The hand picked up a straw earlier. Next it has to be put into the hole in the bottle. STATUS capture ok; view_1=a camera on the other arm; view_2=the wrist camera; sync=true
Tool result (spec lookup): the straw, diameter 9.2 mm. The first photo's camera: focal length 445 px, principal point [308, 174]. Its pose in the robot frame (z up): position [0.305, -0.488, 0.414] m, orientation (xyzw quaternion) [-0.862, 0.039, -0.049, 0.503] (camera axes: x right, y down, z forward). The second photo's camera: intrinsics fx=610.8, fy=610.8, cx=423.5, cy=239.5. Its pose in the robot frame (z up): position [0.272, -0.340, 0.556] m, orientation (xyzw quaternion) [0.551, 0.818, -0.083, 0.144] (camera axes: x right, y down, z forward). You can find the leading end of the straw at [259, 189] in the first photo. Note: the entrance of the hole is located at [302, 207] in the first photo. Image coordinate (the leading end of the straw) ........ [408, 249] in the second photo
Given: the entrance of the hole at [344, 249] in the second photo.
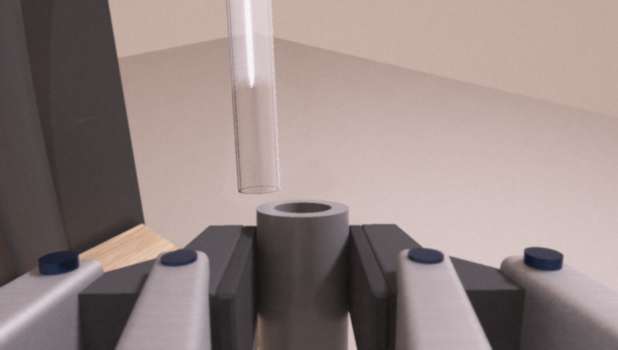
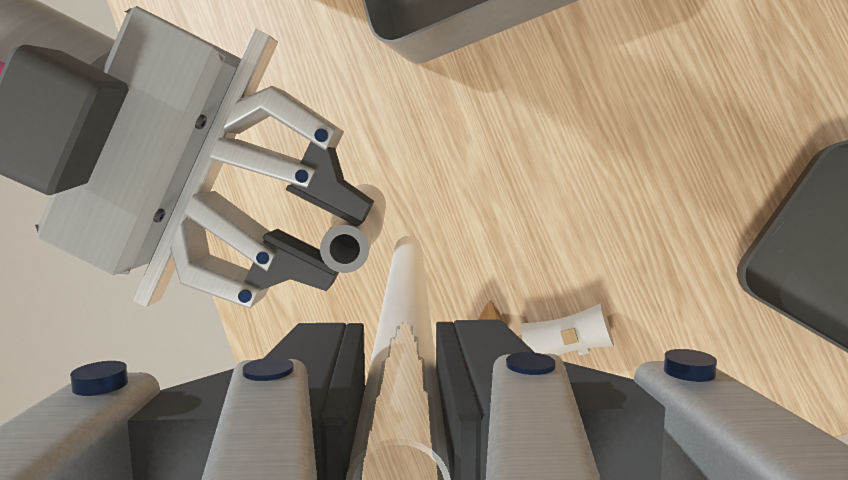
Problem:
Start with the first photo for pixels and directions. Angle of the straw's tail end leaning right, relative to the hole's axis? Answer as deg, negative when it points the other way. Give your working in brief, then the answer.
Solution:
Leading end at [259, 189]
30 mm back along its center line: [251, 49]
If it were straight, that would be at [256, 50]
The difference has a component of 5.2 px left
At about 4.76 px/mm, that's 5.2 / 4.76 = 1.1 mm
Its tail end leans asin(1.1 / 30) = 2° that way, so its leading end points right
=> -2

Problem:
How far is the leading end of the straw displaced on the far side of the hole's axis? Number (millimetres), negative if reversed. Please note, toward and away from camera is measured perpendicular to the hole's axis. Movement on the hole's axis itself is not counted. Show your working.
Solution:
Leading end at [259, 189], hole at [302, 207]
Gap along the axis ≈ 0.4 mm
Pushed straight in, it lands at [259, 191]
Its miss has a component of 16.3 px farther from the camera
Scale that way ≈ 0.83 px/mm
Offset = 16.3 / 0.83 = 19.6 mm
=> 19.6

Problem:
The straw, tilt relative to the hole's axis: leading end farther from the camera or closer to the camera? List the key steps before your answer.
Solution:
Leading end at [259, 189]
30 mm back along its center line: [251, 49]
If it were straight, that would be at [256, 50]
The difference has a component of 1.0 px closer to the camera
At about 0.83 px/mm, that's 1.0 / 0.83 = 1.2 mm
Its tail end leans asin(1.2 / 30) = 2° that way, so its leading end points farther from the camera
=> Farther
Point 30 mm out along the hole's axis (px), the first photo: [301, 33]
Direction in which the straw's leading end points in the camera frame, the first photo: [0.04, 0.99, 0.16]
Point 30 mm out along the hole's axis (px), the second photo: [335, 268]
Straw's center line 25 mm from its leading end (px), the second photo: [407, 260]
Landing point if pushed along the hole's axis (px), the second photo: [408, 249]
